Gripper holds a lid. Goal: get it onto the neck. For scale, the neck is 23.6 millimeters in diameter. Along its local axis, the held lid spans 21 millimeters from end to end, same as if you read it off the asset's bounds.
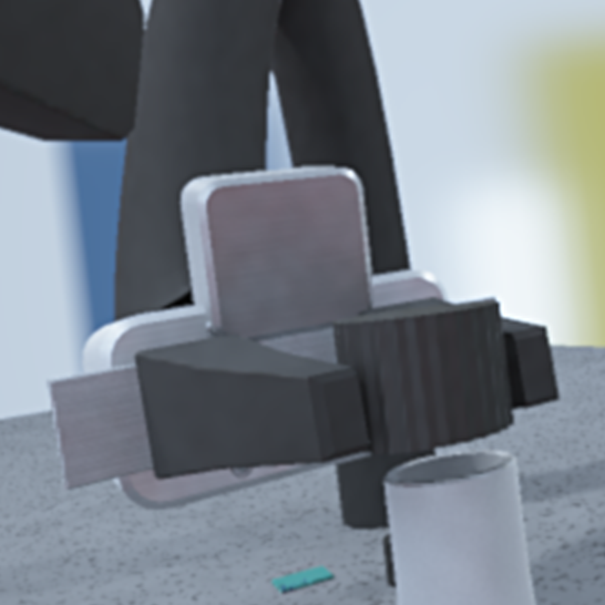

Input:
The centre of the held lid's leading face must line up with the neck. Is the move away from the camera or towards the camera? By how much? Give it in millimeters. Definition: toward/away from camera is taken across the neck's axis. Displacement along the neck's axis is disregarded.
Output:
9.1 mm away

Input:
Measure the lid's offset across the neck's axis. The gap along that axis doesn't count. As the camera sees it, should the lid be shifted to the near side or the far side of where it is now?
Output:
the far side

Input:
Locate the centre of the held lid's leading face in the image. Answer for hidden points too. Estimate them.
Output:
(431, 433)

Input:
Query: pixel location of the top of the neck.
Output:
(450, 466)

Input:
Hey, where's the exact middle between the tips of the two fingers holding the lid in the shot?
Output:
(445, 389)

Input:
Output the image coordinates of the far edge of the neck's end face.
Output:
(448, 453)

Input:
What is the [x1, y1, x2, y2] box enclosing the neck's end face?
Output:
[386, 450, 512, 483]

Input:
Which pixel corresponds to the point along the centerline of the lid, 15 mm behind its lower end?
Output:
(421, 346)

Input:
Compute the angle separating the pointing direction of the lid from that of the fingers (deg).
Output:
93

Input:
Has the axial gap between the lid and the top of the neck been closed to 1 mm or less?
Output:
No

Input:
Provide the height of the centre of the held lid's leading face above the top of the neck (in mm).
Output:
8.0

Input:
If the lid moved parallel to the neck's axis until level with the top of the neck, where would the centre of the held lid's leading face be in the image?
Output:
(437, 479)

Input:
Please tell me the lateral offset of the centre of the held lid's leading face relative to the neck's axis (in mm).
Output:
9.5
